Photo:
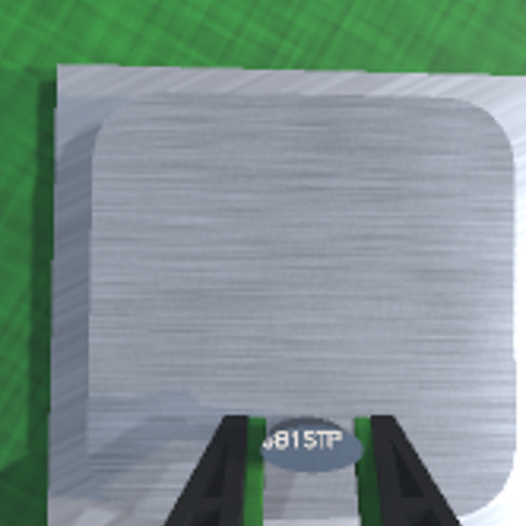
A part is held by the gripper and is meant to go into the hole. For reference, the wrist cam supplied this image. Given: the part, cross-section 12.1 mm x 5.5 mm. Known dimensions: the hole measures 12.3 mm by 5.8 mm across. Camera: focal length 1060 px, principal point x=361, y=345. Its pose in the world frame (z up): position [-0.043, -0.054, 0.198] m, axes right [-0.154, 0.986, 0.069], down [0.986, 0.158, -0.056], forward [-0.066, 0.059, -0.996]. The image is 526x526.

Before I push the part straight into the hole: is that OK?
Yes. It's lined up and straight, so push it straight in.
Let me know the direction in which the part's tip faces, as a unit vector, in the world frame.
[-0.01, 0.00, -1.00]
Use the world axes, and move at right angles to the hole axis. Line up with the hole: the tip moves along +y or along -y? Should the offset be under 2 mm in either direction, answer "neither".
neither
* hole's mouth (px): x=306, y=435
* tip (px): x=307, y=435
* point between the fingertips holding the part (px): x=309, y=428
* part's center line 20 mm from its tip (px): x=309, y=441
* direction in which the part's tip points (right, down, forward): [-0.06, 0.05, 1.00]
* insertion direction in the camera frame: [-0.07, 0.06, 1.00]
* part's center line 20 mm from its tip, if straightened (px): x=309, y=439
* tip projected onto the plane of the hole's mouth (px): x=307, y=435
